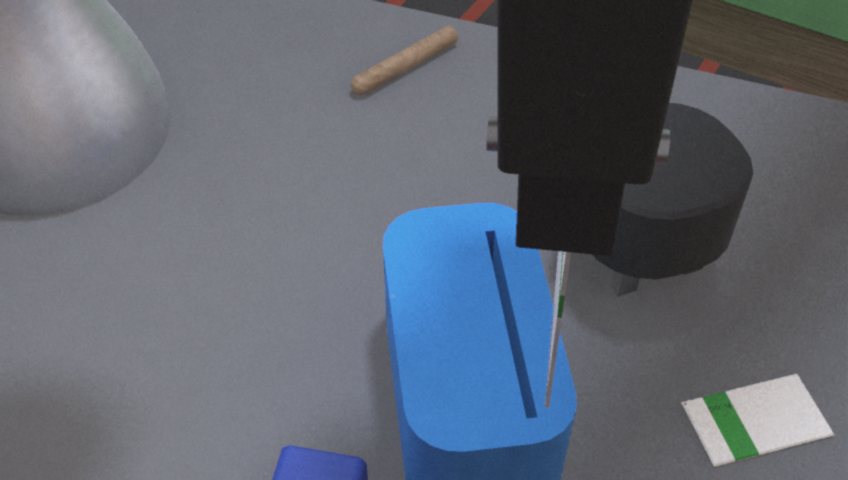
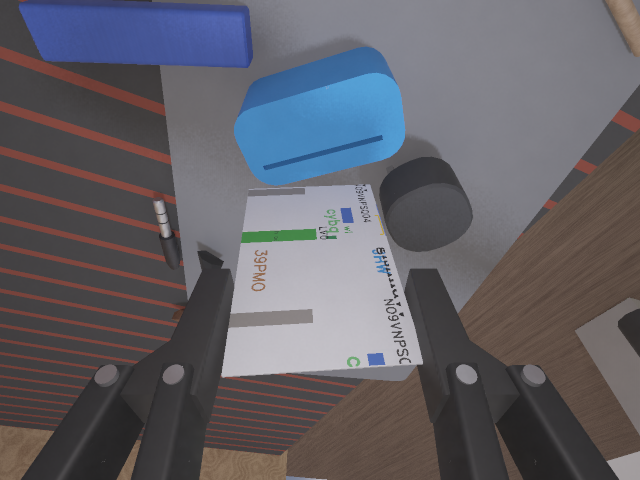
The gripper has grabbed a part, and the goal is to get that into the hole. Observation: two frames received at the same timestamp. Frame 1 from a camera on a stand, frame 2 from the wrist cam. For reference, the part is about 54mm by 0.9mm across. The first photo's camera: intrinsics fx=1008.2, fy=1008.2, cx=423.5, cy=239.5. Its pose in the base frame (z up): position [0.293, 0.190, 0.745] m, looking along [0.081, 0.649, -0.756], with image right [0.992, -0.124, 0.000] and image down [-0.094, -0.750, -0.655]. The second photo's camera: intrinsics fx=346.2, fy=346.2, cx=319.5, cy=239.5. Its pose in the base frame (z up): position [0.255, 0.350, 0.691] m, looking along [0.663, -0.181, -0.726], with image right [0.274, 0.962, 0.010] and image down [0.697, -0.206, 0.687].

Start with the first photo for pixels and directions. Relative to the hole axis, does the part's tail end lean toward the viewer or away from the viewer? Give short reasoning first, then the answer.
Tip at x=555, y=309
10 mm back along its center line: x=559, y=280
If it were straight, that would be at x=559, y=282
The difference has a component of 2.0 px away from the viewer
At about 3.55 px/mm, that's 2.0 / 3.55 = 0.6 mm
Its tail end leans asin(0.6 / 10) = 3° that way, so its tip points toward the viewer
Answer: Away
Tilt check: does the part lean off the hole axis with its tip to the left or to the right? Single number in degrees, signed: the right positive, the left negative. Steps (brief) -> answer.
Tip at x=555, y=309
10 mm back along its center line: x=559, y=280
If it were straight, that would be at x=559, y=282
The difference has a component of 0.8 px to the left
At about 4.62 px/mm, that's 0.8 / 4.62 = 0.2 mm
Its tail end leans asin(0.2 / 10) = 1° that way, so its tip points to the right
Answer: +1
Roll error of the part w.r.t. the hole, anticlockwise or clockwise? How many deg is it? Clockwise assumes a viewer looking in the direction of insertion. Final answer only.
16° clockwise
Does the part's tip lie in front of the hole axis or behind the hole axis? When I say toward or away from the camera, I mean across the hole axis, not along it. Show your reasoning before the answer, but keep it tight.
The first photo: tip at x=555, y=309, hole at x=509, y=317
The second photo: tip at x=309, y=187, hole at x=321, y=153
Let g be the gap along the axis, d the offset away from the first photo's camera, and s the offset to the right in the first photo
s ≈ 10.2 mm
In the first photo it looks 2.9 mm out along the axis: 0.6 g + 0.8 d - 0.03 s = 2.9
In the second photo it looks -5.5 mm across the axis (right is positive): 1.0 d - 0.05 s = -5.5
Solving: g = 12.0 mm, d = -5.0 mm
Answer: In front
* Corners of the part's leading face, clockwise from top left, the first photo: x=559, y=229, x=563, y=230, x=549, y=402, x=545, y=402
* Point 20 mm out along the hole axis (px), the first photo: x=515, y=264
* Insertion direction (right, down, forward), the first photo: [0.00, 0.65, 0.76]
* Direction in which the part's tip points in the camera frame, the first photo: [0.01, 0.70, 0.72]
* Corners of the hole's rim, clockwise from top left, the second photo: x=262, y=166, x=382, y=134, x=382, y=139, x=264, y=170
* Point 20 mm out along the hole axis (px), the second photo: x=321, y=177
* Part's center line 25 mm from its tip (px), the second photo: x=312, y=222
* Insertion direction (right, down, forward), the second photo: [-0.01, -0.69, 0.73]
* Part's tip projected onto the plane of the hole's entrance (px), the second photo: x=310, y=172
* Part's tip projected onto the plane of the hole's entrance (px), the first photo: x=550, y=340
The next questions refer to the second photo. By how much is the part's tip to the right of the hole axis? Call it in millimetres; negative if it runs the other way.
-5.1
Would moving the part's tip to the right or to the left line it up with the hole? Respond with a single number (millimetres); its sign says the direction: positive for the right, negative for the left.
+5.1
